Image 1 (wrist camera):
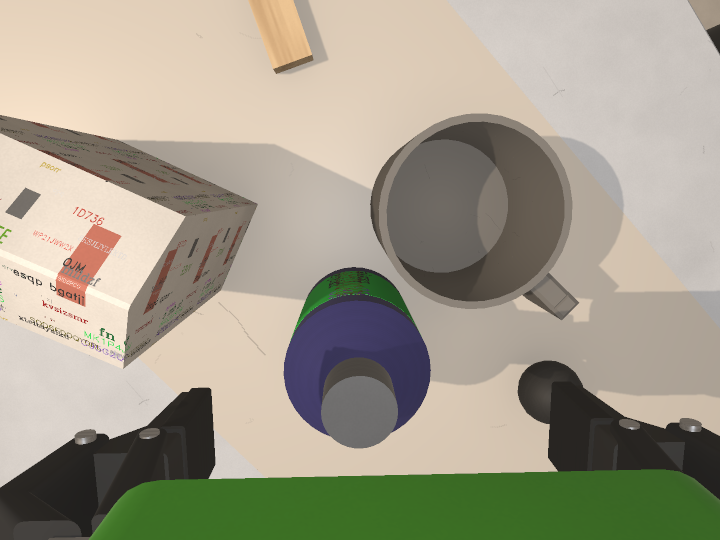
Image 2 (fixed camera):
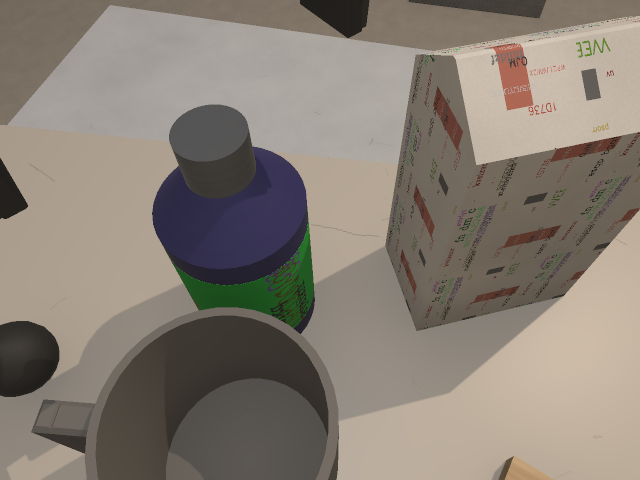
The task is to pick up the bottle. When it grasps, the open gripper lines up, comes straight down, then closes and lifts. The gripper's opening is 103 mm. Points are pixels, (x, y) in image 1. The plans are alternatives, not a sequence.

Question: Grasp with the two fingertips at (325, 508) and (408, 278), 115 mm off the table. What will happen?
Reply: It's held firmly, and lifts cleanly.

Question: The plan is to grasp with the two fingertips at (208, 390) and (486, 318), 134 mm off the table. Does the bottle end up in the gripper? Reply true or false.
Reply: false

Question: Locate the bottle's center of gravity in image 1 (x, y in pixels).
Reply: (355, 345)
